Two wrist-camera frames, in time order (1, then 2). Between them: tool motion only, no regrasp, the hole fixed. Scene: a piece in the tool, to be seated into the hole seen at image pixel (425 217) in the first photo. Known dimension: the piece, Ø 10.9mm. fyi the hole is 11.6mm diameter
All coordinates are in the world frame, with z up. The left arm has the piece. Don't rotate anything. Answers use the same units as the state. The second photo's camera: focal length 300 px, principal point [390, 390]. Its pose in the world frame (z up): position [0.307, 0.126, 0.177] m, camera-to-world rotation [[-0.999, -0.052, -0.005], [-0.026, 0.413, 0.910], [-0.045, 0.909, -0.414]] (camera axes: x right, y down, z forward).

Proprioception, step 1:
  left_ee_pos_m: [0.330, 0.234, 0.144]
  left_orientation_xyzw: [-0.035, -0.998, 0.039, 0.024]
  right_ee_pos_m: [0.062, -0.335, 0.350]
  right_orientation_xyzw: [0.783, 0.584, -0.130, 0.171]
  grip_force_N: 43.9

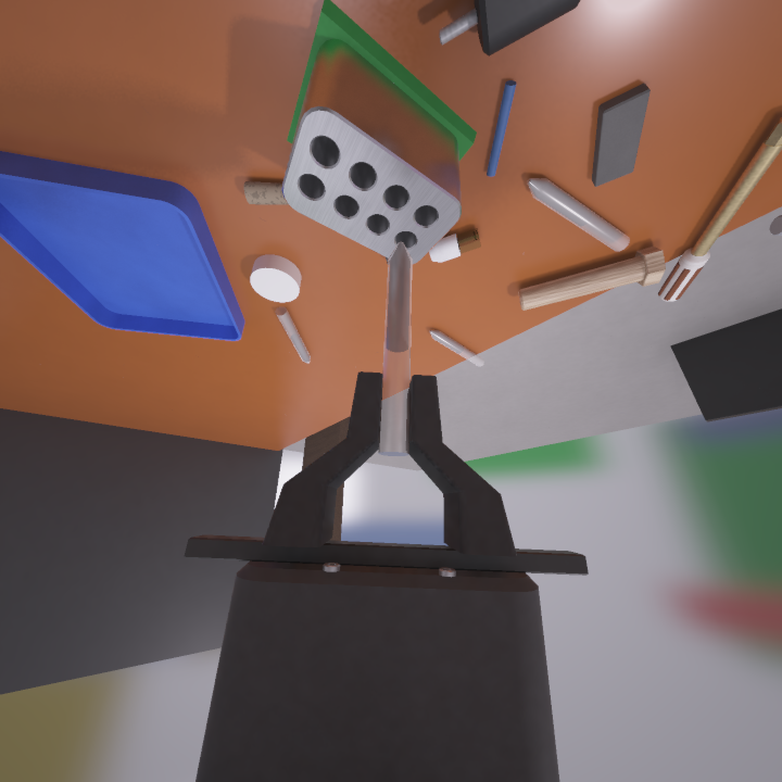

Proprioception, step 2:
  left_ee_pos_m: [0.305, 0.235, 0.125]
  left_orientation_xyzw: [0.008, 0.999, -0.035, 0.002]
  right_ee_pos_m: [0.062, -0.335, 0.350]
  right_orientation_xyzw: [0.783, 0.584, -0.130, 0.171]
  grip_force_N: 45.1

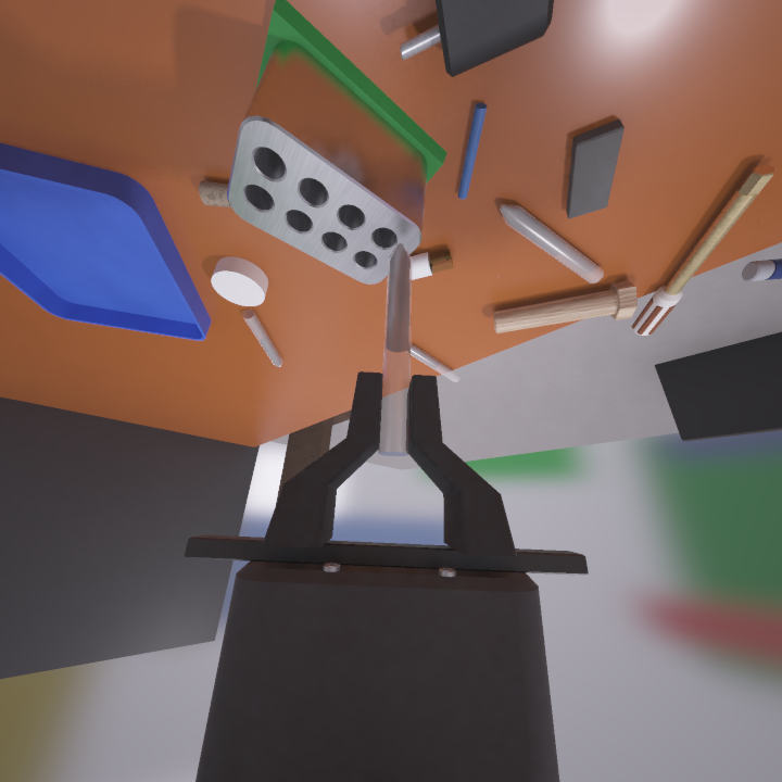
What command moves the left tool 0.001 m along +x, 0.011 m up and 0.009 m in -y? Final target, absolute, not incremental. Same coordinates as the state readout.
[0.306, 0.226, 0.136]
